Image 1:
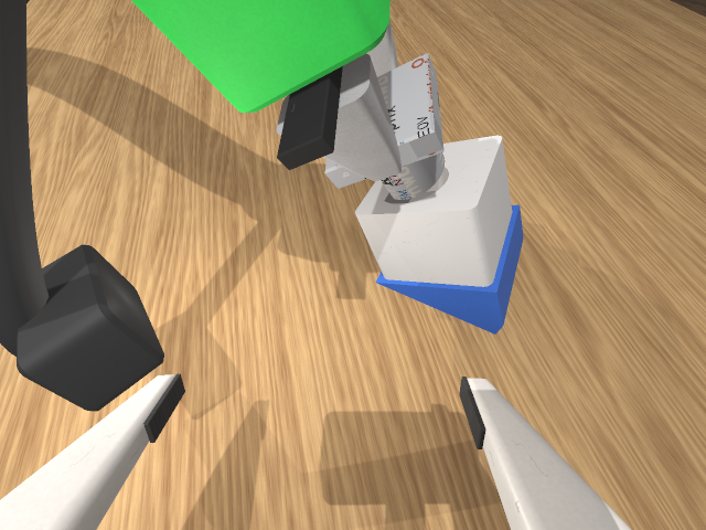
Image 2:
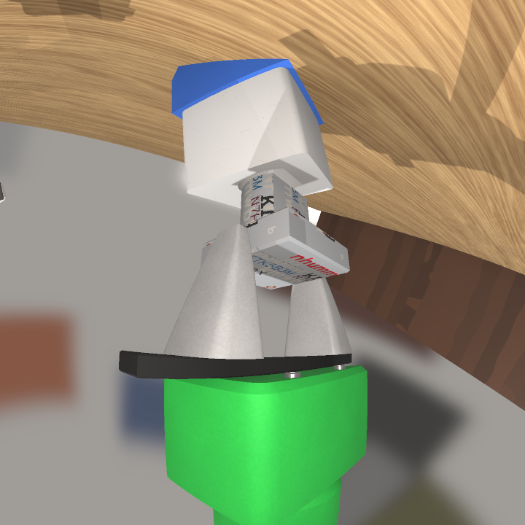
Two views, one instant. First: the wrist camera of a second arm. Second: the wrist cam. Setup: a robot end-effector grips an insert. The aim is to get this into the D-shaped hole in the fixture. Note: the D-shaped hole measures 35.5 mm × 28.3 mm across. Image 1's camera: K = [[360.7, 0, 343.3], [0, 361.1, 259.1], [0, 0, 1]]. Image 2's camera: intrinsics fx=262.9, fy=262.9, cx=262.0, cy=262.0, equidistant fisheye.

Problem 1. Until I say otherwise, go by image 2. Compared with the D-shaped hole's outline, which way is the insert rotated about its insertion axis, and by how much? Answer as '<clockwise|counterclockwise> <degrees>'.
counterclockwise 15
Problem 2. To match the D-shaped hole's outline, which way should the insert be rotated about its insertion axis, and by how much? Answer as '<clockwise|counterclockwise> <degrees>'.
clockwise 15
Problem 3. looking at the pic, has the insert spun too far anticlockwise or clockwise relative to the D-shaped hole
anticlockwise
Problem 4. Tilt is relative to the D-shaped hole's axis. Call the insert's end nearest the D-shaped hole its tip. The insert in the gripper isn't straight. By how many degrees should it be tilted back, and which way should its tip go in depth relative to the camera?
19°, tip toward the camera
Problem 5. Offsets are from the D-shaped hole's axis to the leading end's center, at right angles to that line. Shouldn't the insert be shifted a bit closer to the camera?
Yes
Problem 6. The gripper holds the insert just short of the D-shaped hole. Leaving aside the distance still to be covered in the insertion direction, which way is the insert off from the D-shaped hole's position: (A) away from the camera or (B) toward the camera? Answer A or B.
A
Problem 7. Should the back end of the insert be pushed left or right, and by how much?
Right, 6°
